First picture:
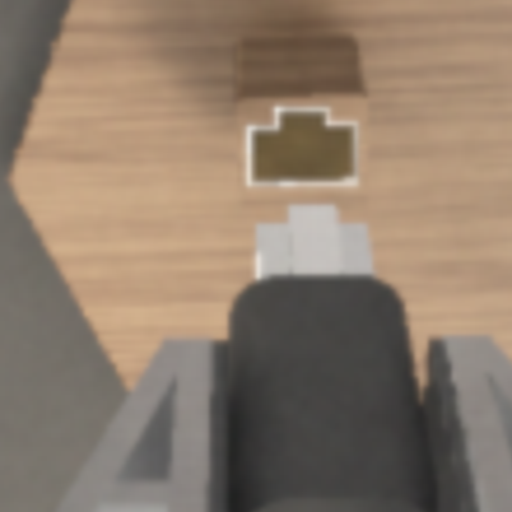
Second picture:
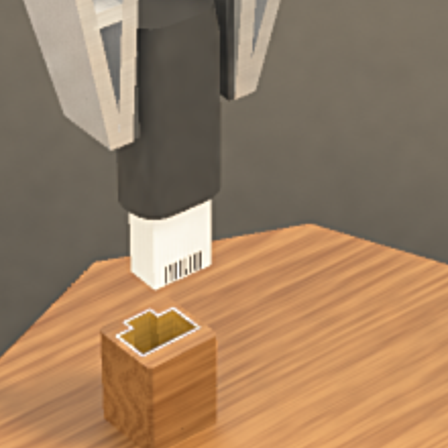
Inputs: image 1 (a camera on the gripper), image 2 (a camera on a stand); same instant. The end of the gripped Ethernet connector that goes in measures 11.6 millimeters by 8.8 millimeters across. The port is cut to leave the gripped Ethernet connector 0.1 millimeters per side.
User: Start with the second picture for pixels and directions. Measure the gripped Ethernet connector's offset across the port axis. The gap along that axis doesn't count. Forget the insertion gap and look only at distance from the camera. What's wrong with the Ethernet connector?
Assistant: Too close to the camera.

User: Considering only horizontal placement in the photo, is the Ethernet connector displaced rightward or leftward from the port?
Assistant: It's displaced rightward.

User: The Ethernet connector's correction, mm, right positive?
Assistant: -2 mm

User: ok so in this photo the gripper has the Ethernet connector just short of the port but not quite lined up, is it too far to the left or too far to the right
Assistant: too far to the right
